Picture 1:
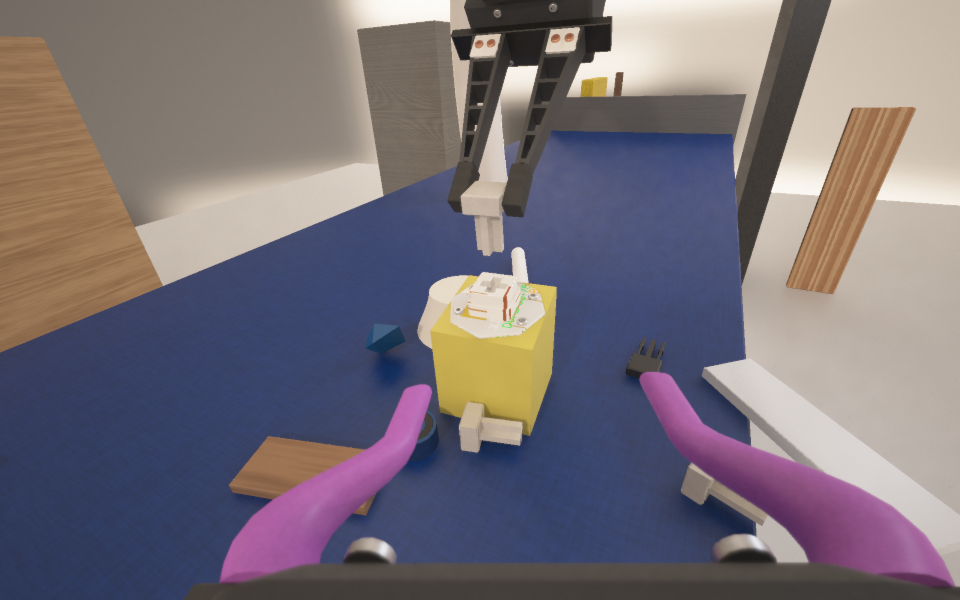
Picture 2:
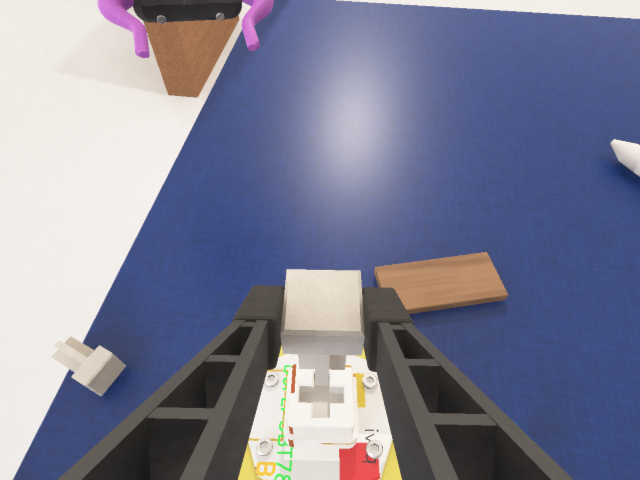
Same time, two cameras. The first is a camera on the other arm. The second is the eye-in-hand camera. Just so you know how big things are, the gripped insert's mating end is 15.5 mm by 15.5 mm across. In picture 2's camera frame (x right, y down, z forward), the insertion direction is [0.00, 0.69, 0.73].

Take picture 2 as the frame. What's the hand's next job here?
It's lined up and straight, so slide it straight in.

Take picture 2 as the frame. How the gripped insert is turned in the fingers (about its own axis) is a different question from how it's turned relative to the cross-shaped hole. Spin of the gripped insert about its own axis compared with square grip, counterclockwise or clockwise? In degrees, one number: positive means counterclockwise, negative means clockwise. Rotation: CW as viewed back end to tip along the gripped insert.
0
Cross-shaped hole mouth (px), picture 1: (493, 284)
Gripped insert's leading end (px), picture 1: (490, 249)
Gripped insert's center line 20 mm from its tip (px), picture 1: (488, 218)
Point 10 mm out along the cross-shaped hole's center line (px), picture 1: (492, 270)
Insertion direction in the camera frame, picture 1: [0.09, 0.80, 0.59]
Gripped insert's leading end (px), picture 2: (322, 363)
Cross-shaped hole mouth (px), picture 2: (321, 393)
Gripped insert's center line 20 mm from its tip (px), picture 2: (322, 333)
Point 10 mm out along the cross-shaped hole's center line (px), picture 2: (321, 382)
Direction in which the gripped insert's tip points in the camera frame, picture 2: [0.00, 0.69, 0.73]
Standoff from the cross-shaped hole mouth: 25 mm
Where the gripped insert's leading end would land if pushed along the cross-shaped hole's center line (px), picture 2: (321, 393)
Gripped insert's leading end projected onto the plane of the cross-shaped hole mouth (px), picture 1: (493, 284)
